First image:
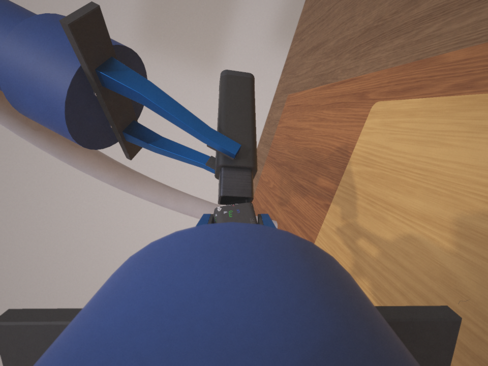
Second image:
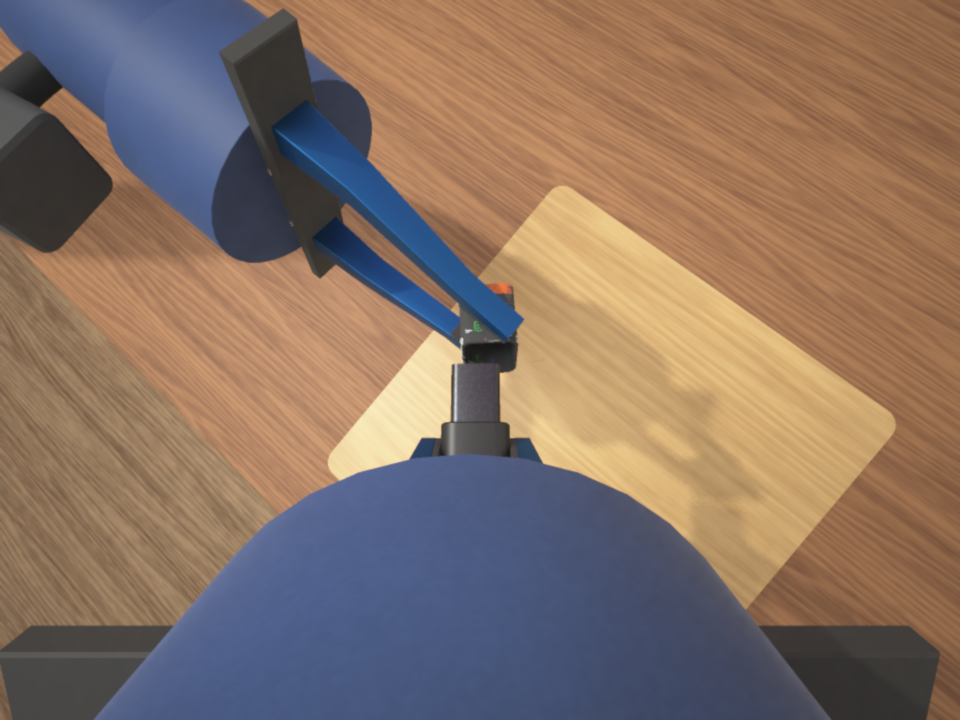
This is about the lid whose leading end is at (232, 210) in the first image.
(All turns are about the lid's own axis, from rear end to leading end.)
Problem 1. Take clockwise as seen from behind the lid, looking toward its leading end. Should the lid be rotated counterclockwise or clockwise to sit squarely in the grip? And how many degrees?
counterclockwise, 10°
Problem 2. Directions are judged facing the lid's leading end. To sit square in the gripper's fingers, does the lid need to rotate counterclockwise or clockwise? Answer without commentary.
clockwise
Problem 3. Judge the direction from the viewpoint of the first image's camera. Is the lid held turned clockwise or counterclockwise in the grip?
clockwise
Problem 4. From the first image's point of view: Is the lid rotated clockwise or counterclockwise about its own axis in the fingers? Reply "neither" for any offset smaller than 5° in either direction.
clockwise
